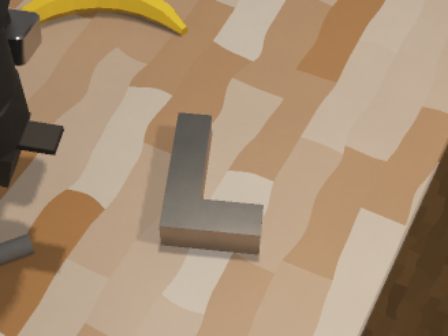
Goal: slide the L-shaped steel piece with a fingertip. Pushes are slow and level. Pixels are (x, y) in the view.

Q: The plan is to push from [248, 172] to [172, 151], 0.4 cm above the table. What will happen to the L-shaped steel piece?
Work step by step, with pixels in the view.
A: In the view, it goes mostly left.
The center of mass is at [199, 193]. Projected to the push's height, it's at [200, 200].
The push's line passes above the center of mass.
Pushing left, above the center of mass, turns it counterclockwise.
Answer: It slides, and turns counterclockwise by about 35° (seen from above).
